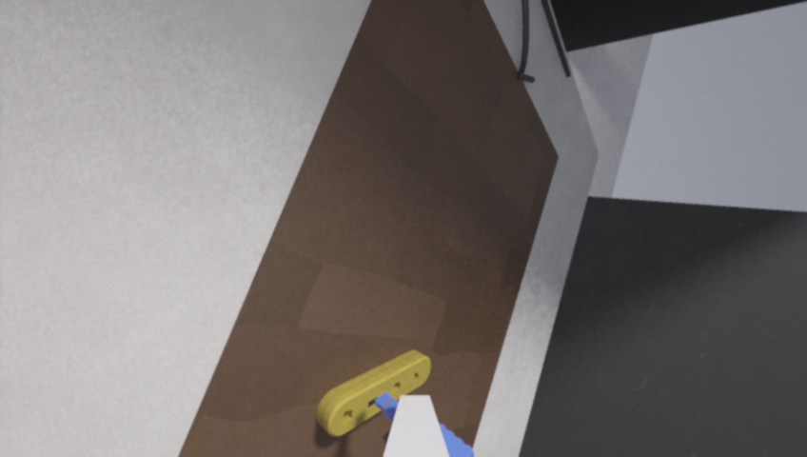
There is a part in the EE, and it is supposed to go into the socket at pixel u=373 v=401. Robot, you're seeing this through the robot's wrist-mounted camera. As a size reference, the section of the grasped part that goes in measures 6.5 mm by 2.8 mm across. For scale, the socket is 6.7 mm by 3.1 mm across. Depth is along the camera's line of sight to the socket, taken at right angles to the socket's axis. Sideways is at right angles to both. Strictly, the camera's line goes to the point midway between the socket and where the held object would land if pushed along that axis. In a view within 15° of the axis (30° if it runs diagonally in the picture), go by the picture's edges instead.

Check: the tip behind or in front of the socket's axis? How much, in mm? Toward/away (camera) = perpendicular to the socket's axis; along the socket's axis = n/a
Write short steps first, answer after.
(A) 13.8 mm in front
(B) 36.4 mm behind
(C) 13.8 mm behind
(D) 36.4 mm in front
Tip at [380, 398], socket at [373, 401]
Gap along the axis ≈ 11.8 mm
Pushed straight in, it lands at [363, 385]
Its miss has a component of 17.1 px toward the viewer
Scale that way ≈ 1.24 px/mm
Offset = 17.1 / 1.24 = 13.8 mm
Answer: A
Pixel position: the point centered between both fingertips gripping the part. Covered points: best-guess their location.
[415, 415]
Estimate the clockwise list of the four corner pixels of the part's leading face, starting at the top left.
[374, 399], [385, 391], [386, 396], [375, 404]
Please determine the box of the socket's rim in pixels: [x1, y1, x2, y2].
[367, 396, 378, 407]
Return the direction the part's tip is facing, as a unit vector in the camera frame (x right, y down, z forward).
[-0.69, -0.20, 0.70]
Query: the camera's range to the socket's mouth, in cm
17.9 cm
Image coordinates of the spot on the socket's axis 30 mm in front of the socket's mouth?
[419, 437]
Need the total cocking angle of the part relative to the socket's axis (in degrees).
3°
